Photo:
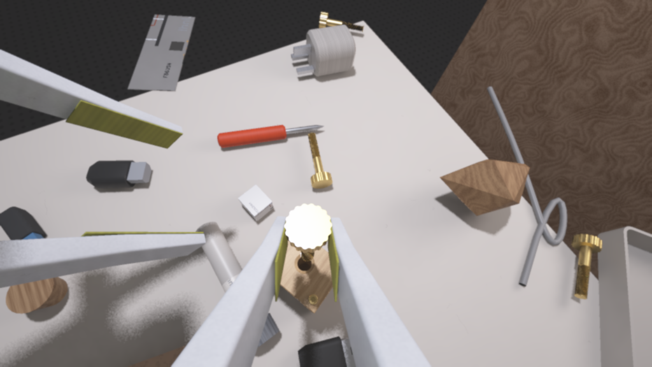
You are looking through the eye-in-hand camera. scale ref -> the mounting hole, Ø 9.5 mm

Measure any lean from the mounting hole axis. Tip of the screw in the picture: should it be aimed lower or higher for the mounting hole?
higher
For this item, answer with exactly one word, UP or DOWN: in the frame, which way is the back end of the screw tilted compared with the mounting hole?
UP
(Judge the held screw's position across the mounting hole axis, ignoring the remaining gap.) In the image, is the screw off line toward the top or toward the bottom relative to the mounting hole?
Toward the top
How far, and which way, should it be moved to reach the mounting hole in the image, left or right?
1.5 mm left
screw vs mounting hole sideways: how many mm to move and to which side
1.5 mm, left
